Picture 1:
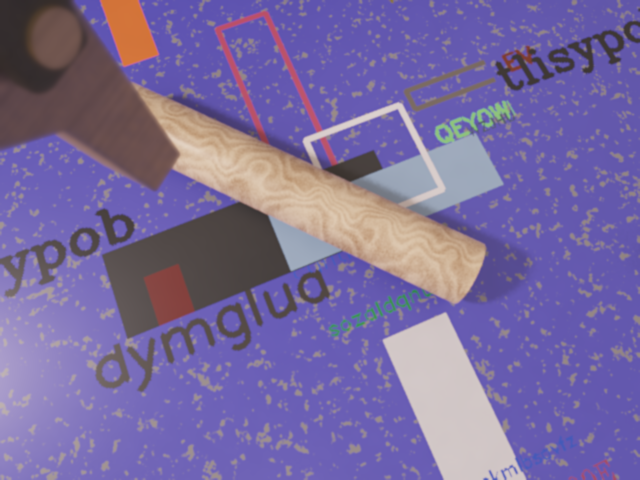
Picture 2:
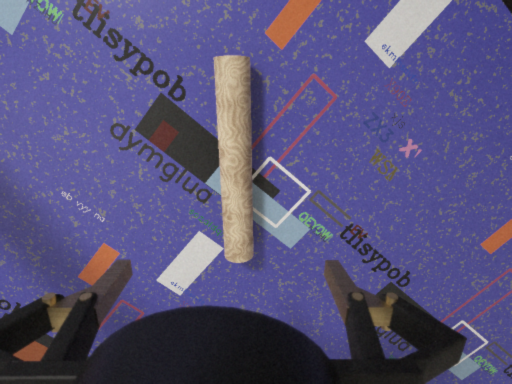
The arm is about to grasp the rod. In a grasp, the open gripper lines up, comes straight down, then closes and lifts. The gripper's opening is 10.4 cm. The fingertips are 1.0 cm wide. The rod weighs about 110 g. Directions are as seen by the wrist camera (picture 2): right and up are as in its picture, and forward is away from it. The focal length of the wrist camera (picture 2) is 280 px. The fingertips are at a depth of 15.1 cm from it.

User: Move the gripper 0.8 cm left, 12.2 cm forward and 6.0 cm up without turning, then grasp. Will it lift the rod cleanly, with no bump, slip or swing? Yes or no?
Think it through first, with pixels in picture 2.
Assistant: Open fingertips: [179, 171] and [285, 173]
Their height above the table: 3.6 cm
Way in: clear.
Between the pads: nothing. They close 0.3 cm short of it.
Answer: No
